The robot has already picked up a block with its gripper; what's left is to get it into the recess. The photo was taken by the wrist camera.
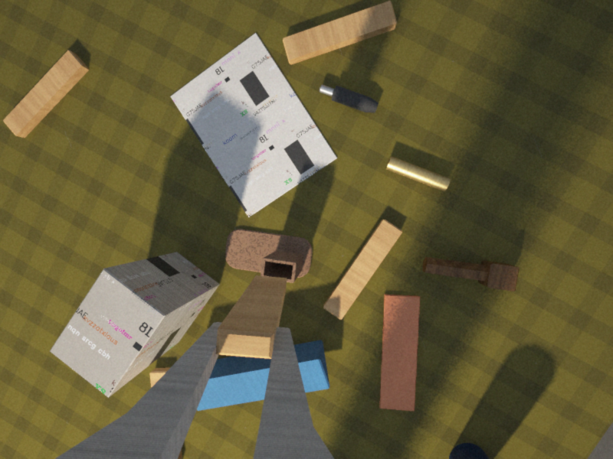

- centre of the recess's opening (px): [278, 270]
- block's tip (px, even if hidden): [271, 283]
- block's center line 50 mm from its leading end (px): [258, 311]
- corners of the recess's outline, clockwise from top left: [265, 261], [293, 265], [291, 279], [263, 275]
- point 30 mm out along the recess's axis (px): [268, 279]
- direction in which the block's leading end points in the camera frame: [-0.01, -0.07, 1.00]
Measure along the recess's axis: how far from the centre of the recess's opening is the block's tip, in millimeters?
Unclear when looking along the axis: about 22 to 44 mm. A look from the side would help.
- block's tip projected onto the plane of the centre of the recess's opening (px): [282, 272]
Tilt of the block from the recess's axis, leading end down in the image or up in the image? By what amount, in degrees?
up, 1 degree
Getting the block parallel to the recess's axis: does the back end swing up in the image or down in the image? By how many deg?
up, 1 degree
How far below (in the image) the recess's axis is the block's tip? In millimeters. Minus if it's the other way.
1.2
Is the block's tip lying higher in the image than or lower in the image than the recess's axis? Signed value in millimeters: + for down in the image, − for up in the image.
1.2
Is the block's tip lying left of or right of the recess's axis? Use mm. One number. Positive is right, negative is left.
2.6
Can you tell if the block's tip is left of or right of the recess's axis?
right
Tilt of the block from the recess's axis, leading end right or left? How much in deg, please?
left, 6 degrees
